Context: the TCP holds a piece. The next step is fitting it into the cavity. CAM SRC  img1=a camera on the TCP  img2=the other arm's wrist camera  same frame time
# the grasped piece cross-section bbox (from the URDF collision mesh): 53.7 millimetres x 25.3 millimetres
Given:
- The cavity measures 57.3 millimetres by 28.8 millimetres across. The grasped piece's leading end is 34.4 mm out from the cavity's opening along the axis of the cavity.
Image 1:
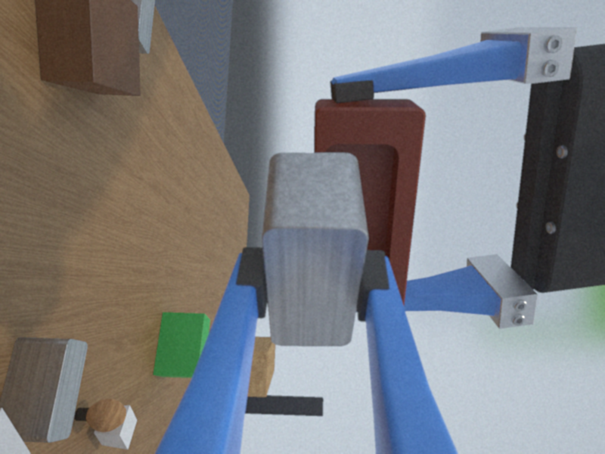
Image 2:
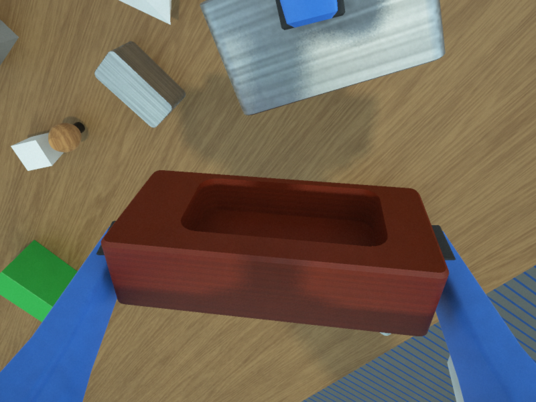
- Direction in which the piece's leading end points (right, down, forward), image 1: [0.01, -0.71, 0.71]
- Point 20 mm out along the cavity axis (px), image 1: (362, 235)
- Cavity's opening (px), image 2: (284, 208)
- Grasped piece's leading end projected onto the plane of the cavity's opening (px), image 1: (313, 185)
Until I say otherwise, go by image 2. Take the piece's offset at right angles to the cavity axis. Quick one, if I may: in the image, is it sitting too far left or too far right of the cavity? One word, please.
right
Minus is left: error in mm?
11.9 mm
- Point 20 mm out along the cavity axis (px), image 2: (287, 146)
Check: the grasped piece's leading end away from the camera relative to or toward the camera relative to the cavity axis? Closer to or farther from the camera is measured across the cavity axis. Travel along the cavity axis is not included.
Away
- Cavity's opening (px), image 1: (358, 214)
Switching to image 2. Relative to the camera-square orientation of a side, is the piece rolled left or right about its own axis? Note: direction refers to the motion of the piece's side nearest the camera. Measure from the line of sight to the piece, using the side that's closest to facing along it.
Left
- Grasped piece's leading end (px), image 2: (336, 75)
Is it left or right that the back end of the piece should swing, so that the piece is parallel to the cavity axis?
Right
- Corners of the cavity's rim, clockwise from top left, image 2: (203, 177), (378, 190), (390, 248), (175, 229)
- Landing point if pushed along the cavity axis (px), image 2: (325, 180)
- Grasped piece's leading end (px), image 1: (311, 221)
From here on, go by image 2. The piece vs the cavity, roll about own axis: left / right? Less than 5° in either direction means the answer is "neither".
neither
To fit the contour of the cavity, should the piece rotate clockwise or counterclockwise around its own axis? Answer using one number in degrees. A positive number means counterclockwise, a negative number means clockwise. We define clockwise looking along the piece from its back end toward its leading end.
1
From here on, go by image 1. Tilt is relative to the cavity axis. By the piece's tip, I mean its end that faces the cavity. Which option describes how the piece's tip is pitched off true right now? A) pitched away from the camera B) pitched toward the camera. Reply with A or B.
B
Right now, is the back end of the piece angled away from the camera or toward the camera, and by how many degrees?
Away from the camera, 20 degrees
